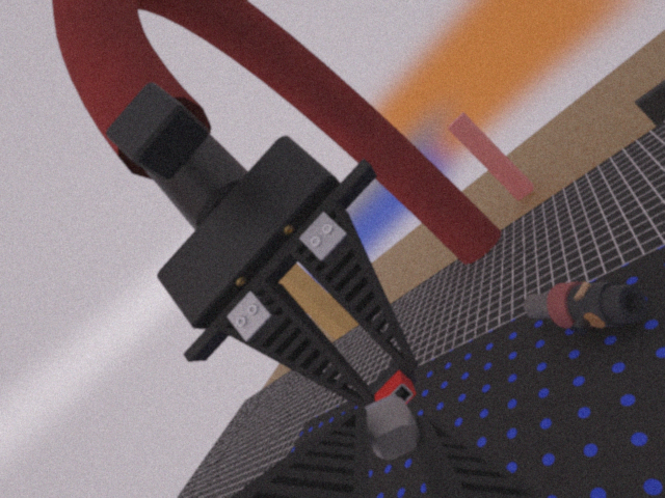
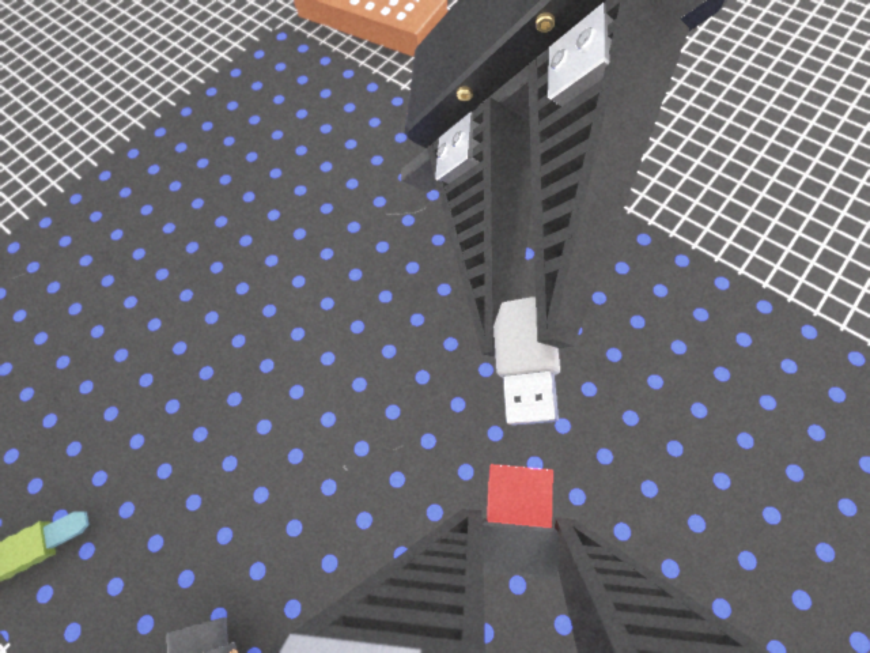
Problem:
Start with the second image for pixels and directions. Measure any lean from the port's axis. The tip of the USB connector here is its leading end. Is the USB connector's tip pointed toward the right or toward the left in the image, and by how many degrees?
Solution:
Toward the right, 7°
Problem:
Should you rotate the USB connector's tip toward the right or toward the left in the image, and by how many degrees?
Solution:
Toward the left, 7°
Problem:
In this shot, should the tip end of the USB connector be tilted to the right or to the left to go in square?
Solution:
It should be tilted to the left.
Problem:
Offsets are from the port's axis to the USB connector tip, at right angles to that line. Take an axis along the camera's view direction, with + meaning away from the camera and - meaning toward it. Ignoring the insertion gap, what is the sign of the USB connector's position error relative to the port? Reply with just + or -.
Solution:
-
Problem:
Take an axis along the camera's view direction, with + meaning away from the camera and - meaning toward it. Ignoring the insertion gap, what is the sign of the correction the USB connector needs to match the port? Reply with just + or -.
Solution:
+
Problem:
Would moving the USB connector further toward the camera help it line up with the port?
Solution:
No
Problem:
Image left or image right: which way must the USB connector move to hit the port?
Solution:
Image left
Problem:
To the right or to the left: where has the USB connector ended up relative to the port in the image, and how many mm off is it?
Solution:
To the right, 3 mm
